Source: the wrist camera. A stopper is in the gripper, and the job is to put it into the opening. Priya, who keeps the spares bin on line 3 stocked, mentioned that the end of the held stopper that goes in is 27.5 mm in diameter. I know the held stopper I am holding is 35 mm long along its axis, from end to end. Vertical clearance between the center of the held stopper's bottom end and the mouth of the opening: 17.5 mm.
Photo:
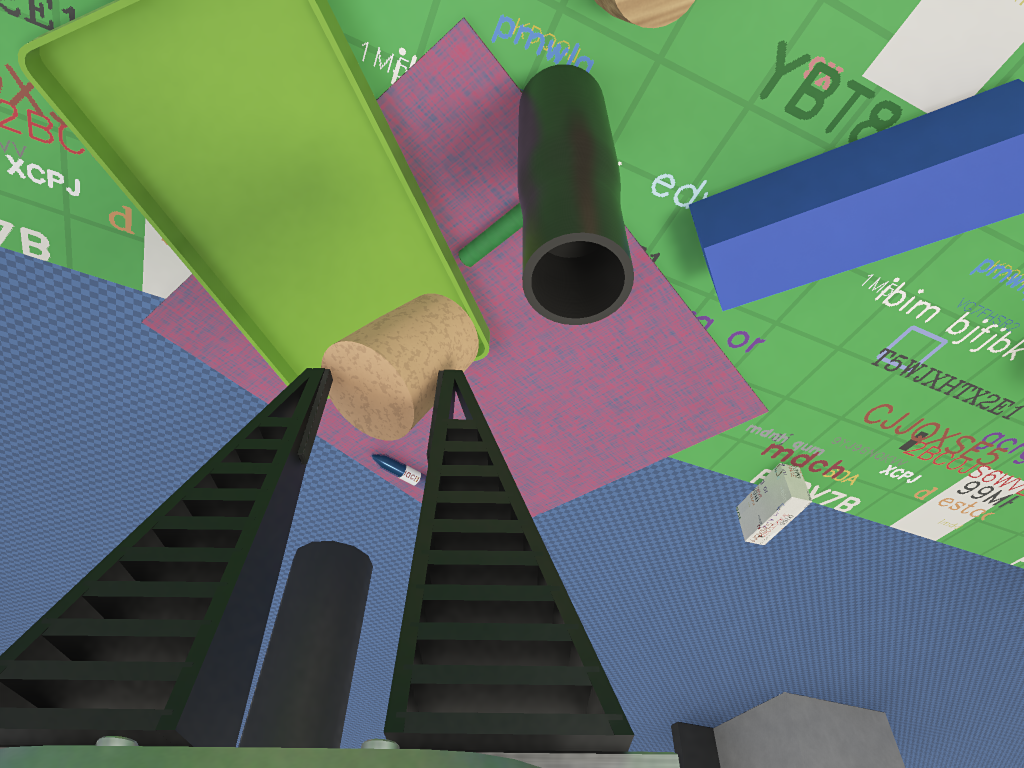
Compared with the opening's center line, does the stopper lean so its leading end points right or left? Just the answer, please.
Right
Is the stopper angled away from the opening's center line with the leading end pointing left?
No
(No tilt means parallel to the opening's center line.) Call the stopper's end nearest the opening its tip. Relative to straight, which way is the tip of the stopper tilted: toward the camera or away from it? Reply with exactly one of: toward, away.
away
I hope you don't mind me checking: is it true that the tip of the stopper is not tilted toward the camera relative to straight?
Yes
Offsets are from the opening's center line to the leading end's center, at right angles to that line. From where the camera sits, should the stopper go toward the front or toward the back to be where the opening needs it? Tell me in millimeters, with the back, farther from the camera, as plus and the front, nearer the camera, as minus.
-7.1 mm
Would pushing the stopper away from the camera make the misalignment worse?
Yes
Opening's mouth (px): [577, 281]
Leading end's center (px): [442, 332]
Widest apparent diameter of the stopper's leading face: 85 px
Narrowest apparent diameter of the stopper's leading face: 60 px
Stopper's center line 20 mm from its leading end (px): [401, 365]
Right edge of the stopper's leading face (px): [478, 344]
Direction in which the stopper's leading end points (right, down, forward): [0.46, -0.51, 0.73]
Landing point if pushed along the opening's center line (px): [447, 296]
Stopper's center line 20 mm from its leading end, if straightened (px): [435, 380]
